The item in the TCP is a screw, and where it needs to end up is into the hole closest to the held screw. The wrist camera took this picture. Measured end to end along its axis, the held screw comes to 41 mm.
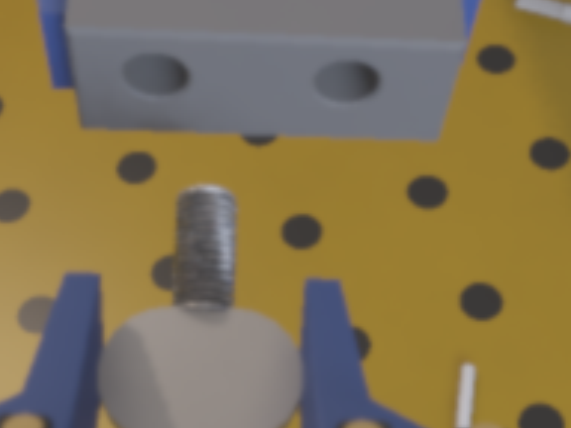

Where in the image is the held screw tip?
(206, 199)
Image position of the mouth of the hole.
(155, 77)
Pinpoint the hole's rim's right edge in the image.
(188, 80)
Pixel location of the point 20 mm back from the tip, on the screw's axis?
(203, 314)
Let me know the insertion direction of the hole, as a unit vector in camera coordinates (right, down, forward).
[-0.01, -0.87, 0.49]
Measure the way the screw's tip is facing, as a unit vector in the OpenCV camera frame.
[0.00, -0.92, 0.40]
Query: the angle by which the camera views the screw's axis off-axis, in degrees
62
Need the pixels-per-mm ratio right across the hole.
6.0
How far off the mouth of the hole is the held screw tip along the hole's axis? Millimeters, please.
24.2 mm
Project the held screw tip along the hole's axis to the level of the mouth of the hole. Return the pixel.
(210, 81)
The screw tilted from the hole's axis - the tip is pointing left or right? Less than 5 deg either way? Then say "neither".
neither
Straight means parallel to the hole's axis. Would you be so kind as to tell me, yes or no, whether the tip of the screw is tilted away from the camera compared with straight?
No
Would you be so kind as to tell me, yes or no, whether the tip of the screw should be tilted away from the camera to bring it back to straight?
Yes
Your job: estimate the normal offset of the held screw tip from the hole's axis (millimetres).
9.3
